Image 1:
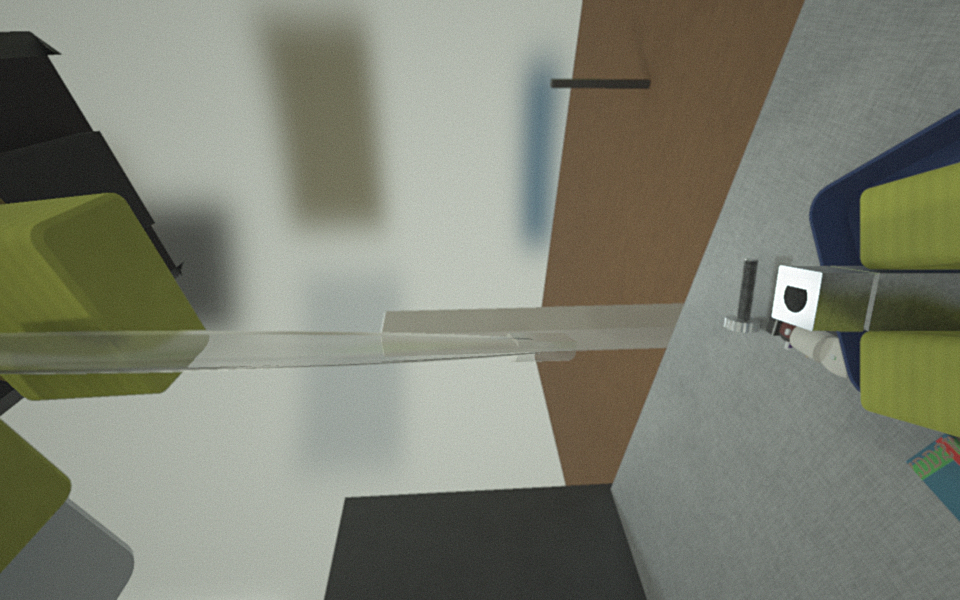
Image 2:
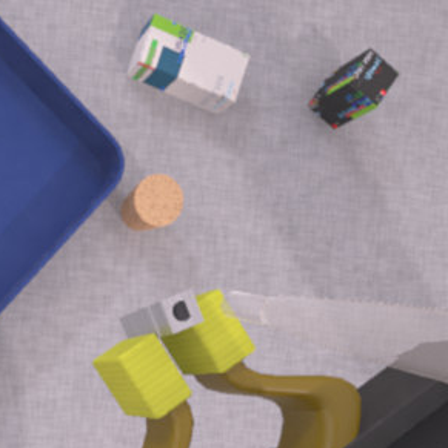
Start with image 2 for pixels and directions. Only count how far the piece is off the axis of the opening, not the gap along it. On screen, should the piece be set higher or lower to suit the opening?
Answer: higher

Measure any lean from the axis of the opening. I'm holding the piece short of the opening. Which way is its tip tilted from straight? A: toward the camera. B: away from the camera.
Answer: A

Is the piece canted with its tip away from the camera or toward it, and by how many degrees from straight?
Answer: Tip toward the camera, 7.4°

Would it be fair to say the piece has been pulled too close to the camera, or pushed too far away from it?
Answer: pulled

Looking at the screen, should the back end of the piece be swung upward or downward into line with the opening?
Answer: upward

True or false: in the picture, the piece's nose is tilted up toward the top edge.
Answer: True

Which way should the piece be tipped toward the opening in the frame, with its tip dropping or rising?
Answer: dropping
